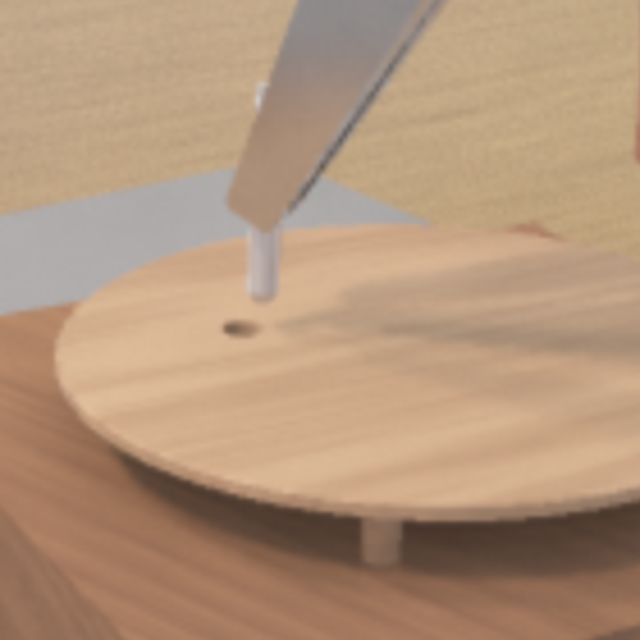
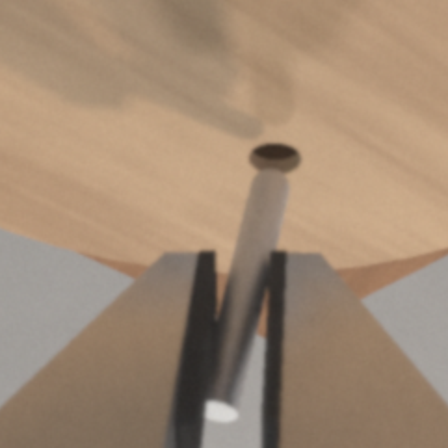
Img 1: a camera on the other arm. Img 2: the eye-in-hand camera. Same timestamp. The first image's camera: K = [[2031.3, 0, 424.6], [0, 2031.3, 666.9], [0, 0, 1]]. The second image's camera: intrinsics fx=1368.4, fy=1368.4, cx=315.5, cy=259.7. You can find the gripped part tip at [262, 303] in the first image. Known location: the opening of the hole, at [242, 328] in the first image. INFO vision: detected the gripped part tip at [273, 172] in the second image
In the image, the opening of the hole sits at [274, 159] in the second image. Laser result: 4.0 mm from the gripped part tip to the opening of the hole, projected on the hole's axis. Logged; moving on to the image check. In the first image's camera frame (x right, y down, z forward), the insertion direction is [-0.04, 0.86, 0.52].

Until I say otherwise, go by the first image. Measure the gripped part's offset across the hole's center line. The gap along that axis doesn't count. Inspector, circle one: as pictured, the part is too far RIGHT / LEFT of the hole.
Right
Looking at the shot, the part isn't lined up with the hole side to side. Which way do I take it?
Left
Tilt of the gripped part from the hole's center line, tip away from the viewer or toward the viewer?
Toward
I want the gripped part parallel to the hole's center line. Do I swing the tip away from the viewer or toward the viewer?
Away
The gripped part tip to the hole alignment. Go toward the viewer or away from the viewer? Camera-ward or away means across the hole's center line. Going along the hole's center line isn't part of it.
Away
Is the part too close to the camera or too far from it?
Too close
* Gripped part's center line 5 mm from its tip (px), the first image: [264, 267]
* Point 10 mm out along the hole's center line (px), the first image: [241, 259]
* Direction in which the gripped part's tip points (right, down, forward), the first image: [-0.08, 0.93, 0.36]
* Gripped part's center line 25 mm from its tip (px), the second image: [225, 373]
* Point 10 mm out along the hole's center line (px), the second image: [273, 233]
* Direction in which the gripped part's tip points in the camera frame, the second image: [0.18, -0.83, 0.53]
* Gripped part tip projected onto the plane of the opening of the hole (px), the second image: [274, 143]
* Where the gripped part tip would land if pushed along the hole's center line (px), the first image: [262, 330]
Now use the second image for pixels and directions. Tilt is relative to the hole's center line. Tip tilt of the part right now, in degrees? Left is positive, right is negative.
-10°
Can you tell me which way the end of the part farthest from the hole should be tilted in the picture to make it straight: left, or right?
Right
